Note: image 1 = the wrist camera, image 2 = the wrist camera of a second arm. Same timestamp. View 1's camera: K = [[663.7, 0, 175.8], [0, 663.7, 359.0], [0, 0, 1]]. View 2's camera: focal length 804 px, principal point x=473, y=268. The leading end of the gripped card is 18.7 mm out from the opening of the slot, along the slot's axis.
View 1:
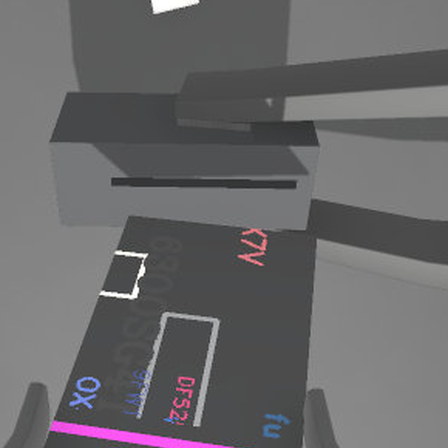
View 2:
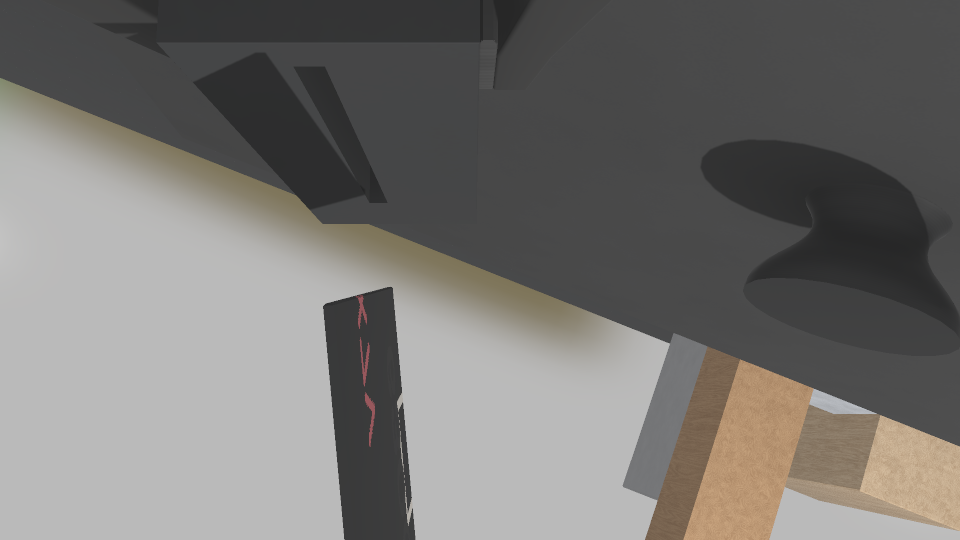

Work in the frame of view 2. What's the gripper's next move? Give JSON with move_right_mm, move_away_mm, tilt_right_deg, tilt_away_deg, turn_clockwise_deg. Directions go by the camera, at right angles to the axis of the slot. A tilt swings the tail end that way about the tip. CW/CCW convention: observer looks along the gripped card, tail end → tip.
{"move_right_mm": -2.1, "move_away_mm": 5.5, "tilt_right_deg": -6, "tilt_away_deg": -8, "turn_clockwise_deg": 0}
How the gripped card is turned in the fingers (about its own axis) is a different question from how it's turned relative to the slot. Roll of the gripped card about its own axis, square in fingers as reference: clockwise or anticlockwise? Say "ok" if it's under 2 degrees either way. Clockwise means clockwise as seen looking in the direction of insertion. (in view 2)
ok
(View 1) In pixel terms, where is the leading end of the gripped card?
x=221, y=226
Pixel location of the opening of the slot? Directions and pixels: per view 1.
x=203, y=183
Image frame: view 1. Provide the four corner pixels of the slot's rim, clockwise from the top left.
x=110, y=177, x=297, y=180, x=296, y=189, x=111, y=186
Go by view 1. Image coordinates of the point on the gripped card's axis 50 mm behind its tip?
x=192, y=356
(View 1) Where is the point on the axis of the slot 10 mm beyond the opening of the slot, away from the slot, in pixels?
x=203, y=200
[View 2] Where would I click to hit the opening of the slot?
x=353, y=153
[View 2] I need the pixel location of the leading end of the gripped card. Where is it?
x=367, y=292
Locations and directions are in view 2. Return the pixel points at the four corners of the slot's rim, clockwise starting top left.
x=293, y=66, x=324, y=66, x=387, y=202, x=369, y=202
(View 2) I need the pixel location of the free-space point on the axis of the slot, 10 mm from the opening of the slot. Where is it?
x=351, y=229
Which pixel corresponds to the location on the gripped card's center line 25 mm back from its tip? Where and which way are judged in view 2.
x=386, y=502
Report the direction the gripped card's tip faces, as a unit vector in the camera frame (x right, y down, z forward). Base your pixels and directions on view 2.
[-0.09, -1.00, 0.00]
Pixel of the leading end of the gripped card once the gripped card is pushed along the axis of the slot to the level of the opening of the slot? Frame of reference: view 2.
x=370, y=140
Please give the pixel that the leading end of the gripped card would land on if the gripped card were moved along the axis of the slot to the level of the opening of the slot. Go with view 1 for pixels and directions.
x=220, y=192
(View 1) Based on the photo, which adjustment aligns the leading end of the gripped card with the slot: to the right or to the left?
Left
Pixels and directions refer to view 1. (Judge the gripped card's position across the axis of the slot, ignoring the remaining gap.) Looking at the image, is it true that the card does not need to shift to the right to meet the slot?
Yes
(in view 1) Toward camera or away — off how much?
3 mm away from the camera.
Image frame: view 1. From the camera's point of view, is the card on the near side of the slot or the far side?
The far side.
